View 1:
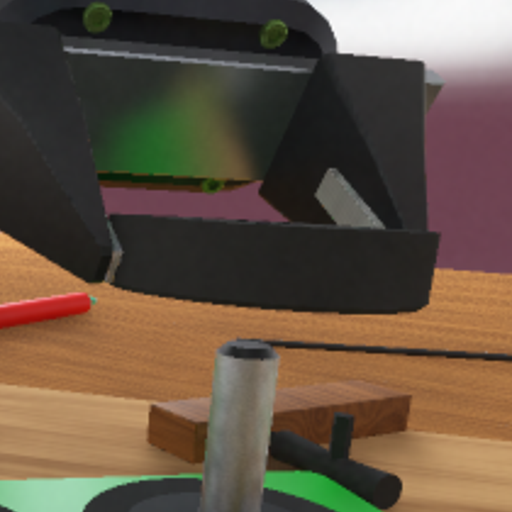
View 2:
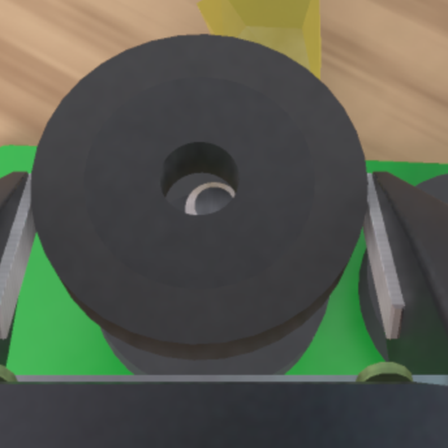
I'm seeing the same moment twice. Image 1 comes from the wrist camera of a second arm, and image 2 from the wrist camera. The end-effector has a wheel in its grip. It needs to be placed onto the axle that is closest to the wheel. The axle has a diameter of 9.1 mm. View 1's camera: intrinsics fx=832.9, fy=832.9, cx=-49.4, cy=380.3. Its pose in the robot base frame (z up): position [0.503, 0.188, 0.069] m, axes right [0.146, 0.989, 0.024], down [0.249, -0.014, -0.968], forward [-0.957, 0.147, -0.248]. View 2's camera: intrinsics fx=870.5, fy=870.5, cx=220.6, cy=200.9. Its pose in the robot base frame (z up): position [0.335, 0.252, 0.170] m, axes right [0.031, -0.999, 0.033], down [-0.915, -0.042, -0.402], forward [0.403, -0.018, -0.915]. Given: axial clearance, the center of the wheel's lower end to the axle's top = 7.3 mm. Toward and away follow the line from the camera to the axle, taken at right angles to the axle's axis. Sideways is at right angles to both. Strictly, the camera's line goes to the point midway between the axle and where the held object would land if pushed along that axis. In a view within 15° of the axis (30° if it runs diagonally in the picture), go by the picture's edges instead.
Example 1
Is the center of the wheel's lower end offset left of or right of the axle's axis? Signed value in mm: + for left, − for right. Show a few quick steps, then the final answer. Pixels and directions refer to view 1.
Bottom at (255, 292), axle at (248, 344)
Gap along the axis ≈ 7.3 mm
Pushed straight on, it lands at (250, 339)
Its miss has a component of 1.0 px right
Scale that way ≈ 6.97 px/mm
Offset = 1.0 / 6.97 = 0.1 mm
Answer: -0.1

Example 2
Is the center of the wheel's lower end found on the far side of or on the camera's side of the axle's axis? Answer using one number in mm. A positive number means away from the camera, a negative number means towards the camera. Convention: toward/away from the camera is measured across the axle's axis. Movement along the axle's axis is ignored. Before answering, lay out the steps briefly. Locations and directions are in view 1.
View 1: bottom at (255, 292), axle at (248, 344)
View 2: bottom at (201, 206), axle at (214, 205)
Let g be the gap along the axis, d the offset away from view 1's camera, and s the offset to the right in view 1
s ≈ 0.1 mm
In view 1 it looks 7.9 mm out along the axis: 0.98 g + 0.19 d = 7.9
In view 2 it looks -0.4 mm out along the axis: 0.4 g - 0.82 d + 0.42 s = -0.4
Solving: g = 7.3 mm, d = 4.1 mm
Answer: 4.1

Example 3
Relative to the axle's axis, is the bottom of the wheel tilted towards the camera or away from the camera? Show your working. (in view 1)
If it were straight, the wheel would be seen about 83° from end-on
It's seen about 85° from end-on
Its top leans 85 - 83 = 2° away from the camera, so its bottom points towards the camera
Answer: towards

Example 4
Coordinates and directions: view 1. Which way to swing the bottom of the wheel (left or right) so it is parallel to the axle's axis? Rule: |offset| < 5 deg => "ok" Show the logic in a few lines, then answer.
Bottom at (255, 292)
10 mm back along its center line: (264, 226)
If it were straight, that would be at (263, 226)
The difference has a component of 1.1 px right
At about 7.12 px/mm, that's 1.1 / 7.12 = 0.2 mm
Its top leans asin(0.2 / 10) = 1° that way, so its bottom points left
Answer: ok
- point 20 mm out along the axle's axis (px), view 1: (264, 208)
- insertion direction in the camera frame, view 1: [-0.02, 0.97, 0.25]
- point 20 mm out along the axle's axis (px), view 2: (218, 146)
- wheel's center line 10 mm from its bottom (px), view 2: (199, 179)
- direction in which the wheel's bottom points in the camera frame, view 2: [0.00, 0.38, 0.93]
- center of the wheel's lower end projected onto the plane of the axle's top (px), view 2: (200, 225)
